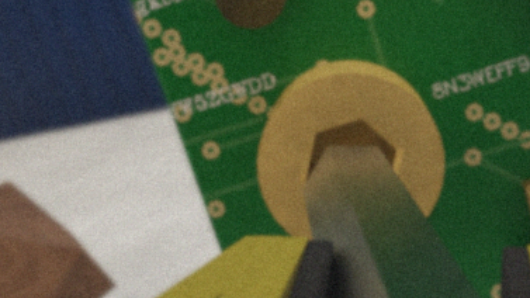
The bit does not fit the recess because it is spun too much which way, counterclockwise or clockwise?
clockwise

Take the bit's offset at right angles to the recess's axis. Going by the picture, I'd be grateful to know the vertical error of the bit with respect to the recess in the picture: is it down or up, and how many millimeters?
Down, 0.8 mm

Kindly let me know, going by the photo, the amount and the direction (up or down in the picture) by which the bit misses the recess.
Down, 0.8 mm

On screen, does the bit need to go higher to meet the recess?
Yes

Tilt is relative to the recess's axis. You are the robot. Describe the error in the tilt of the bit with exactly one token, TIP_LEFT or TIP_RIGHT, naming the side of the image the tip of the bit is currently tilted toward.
TIP_LEFT
